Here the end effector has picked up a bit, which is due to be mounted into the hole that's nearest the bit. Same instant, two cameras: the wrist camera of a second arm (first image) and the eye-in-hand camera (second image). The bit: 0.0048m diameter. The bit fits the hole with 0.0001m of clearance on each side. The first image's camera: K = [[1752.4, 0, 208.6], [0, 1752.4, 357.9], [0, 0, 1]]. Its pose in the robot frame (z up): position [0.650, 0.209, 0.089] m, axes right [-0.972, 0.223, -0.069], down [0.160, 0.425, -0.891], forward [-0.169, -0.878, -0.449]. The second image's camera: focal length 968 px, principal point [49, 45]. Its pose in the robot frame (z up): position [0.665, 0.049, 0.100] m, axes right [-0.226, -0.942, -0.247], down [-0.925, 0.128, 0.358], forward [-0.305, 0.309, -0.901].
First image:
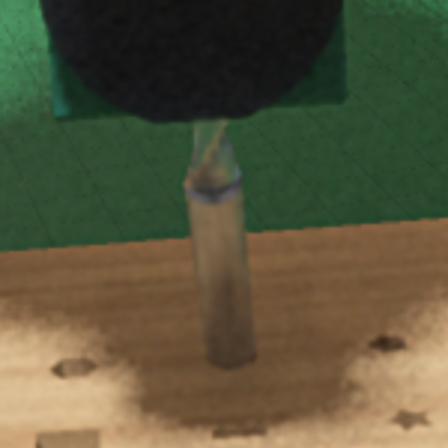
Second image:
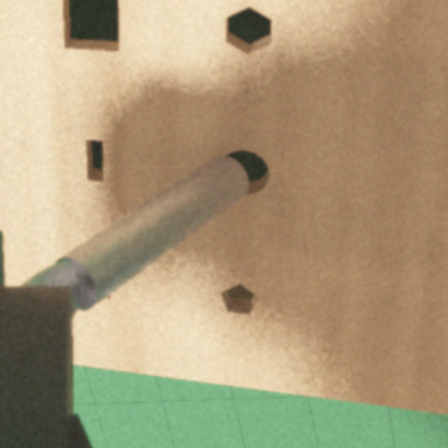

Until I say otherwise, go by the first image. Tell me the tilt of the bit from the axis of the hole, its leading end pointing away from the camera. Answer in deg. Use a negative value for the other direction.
+27
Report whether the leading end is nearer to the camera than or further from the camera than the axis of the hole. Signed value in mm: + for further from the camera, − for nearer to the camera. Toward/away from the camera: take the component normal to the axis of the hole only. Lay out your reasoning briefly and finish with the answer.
The first image: leading end at [230, 352], hole at [231, 356]
The second image: leading end at [229, 176], hole at [243, 172]
Let g be the gap along the axis, d the offset away from the first image's camera, and s the offset to the right in the first image
s ≈ 0.0 mm
In the first image it looks 0.3 mm out along the axis: 0.89 g + 0.45 d = 0.3
In the second image it looks -1.3 mm across the axis (right is positive): 1.0 d + 0.08 s = -1.3
Solving: g = 1.0 mm, d = -1.3 mm
Answer: -1.3
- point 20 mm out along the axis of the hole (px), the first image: [217, 158]
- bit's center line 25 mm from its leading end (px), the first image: [211, 174]
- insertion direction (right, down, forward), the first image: [0.07, 0.89, 0.45]
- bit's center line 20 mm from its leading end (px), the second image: [103, 263]
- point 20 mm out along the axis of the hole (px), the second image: [227, 291]
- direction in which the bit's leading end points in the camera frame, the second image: [0.66, -0.27, 0.70]
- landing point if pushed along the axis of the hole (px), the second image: [230, 171]
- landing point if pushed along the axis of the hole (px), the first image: [231, 362]
